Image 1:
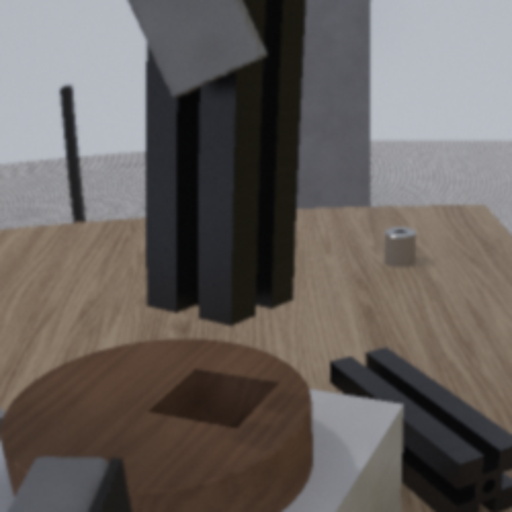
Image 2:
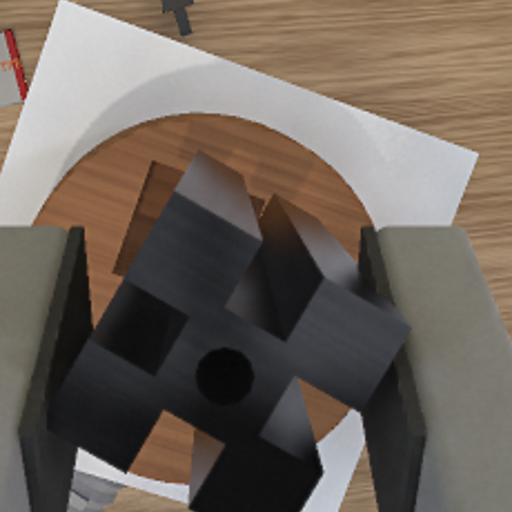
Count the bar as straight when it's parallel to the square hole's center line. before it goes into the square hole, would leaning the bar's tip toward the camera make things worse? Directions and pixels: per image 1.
yes

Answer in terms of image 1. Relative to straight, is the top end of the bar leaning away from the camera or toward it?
It leans 4 degrees away from the camera.

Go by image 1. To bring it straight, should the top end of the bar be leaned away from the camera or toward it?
Lean it 4 degrees toward the camera.

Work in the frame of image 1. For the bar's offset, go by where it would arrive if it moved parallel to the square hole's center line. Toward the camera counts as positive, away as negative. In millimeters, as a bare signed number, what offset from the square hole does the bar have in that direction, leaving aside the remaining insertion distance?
6.7

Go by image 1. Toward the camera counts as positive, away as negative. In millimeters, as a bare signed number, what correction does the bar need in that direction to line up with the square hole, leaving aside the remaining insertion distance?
-6.7

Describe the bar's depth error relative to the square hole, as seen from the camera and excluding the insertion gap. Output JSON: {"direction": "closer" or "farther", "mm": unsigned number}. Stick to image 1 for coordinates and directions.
{"direction": "closer", "mm": 6.7}

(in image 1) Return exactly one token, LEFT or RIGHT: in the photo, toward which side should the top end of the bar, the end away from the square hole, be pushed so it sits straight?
LEFT

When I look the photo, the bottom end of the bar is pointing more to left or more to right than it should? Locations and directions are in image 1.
left

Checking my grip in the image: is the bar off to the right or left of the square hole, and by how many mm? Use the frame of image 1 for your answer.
Right, 4.1 mm

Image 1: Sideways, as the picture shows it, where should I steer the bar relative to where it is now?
Further left

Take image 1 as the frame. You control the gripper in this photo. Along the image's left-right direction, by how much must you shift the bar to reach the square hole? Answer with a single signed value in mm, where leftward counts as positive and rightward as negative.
+4.1 mm
